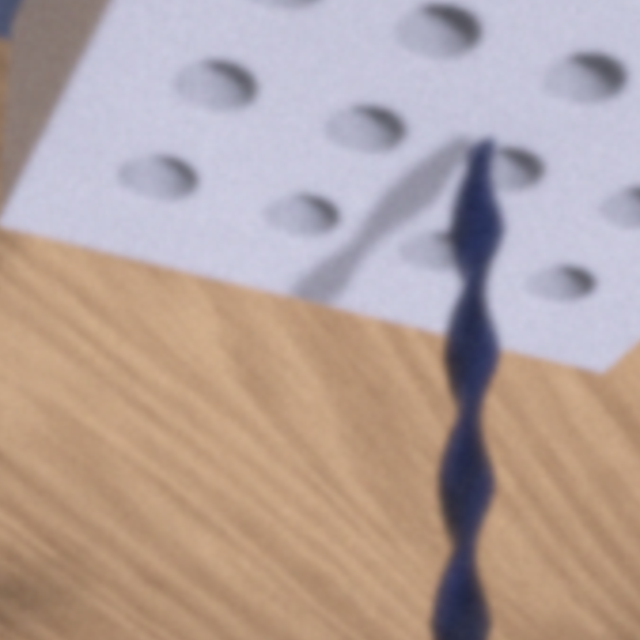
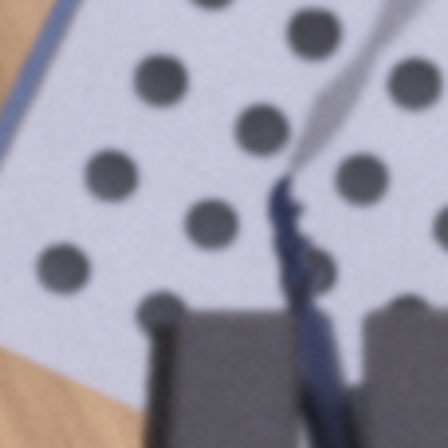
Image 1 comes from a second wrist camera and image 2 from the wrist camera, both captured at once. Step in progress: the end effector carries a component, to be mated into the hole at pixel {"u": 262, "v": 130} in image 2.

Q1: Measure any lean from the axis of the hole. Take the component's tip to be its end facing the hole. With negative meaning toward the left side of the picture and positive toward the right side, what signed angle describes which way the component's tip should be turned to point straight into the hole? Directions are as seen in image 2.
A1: +4°

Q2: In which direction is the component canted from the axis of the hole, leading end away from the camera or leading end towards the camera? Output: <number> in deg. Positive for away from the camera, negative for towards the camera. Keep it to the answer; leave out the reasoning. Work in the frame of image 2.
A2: +4

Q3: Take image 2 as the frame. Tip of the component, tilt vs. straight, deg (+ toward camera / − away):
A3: -4°

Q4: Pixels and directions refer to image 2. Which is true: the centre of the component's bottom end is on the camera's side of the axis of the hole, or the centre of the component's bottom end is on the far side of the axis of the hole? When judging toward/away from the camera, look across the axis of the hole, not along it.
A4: far side

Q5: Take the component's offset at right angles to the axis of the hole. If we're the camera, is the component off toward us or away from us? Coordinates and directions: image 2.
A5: away from us
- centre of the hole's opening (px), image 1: [505, 172]
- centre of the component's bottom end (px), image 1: [480, 151]
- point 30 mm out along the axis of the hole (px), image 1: [530, 565]
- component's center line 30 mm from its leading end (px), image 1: [463, 574]
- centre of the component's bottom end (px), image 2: [282, 190]
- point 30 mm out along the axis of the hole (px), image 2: [251, 257]
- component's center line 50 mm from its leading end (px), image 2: [326, 408]
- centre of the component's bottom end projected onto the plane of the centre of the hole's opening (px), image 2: [283, 182]
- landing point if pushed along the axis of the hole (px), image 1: [479, 126]

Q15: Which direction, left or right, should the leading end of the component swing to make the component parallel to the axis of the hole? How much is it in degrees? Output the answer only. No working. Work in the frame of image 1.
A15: left, 5 degrees

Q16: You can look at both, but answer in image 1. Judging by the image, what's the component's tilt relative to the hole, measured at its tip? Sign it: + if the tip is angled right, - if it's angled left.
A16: 5°

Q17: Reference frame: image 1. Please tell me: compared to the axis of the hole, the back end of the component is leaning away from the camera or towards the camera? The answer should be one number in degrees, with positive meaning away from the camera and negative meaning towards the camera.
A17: +3

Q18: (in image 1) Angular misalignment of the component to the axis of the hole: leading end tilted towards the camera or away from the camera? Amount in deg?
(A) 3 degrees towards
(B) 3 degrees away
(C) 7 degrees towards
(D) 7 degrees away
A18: A
